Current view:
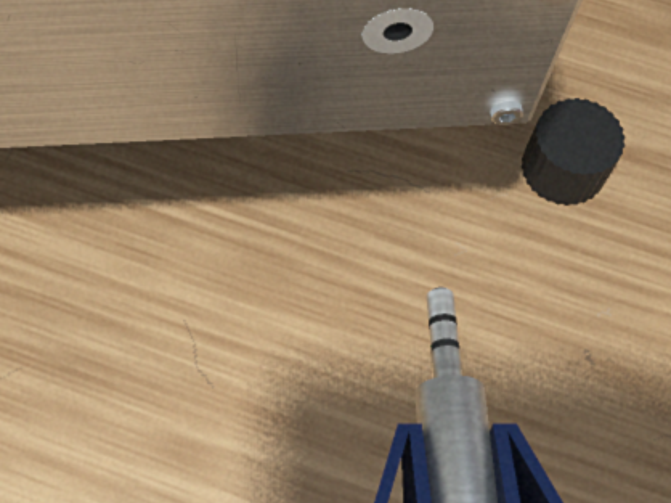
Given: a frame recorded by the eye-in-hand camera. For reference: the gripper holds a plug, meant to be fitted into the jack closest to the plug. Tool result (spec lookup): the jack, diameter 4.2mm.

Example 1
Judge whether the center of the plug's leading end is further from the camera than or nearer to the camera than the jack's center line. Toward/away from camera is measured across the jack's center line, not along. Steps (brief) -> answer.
Tip at (439, 292), jack at (397, 31)
Gap along the axis ≈ 39.0 mm
Pushed straight in, it lands at (405, 39)
Its miss has a component of 9.0 px further from the camera
Scale that way ≈ 4.3 px/mm
Offset = 9.0 / 4.3 = 2.1 mm
=> Further
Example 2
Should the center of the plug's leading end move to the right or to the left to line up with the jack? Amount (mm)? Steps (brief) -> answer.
Tip at (439, 292), jack at (397, 31)
Gap along the axis ≈ 39.0 mm
Pushed straight in, it lands at (405, 39)
Its miss has a component of 6.8 px to the right
Scale that way ≈ 7.24 px/mm
Offset = 6.8 / 7.24 = 0.9 mm
=> 0.9 mm left
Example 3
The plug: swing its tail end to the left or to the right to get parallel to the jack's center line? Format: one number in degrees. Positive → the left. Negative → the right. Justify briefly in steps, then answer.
Tip at (439, 292)
20 mm back along its center line: (453, 436)
If it were straight, that would be at (459, 443)
The difference has a component of 5.2 px to the left
At about 8.47 px/mm, that's 5.2 / 8.47 = 0.6 mm
Its tail end leans asin(0.6 / 20) = 2° that way, so its tip points to the right
=> -2
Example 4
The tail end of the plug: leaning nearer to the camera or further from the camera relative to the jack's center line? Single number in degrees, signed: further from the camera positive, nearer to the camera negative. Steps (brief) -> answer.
Tip at (439, 292)
20 mm back along its center line: (453, 436)
If it were straight, that would be at (459, 443)
The difference has a component of 5.9 px nearer to the camera
At about 2.25 px/mm, that's 5.9 / 2.25 = 2.6 mm
Its tail end leans asin(2.6 / 20) = 7° that way, so its tip points further from the camera
=> -7
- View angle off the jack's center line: 54 deg
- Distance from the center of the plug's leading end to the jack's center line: 2.3 mm
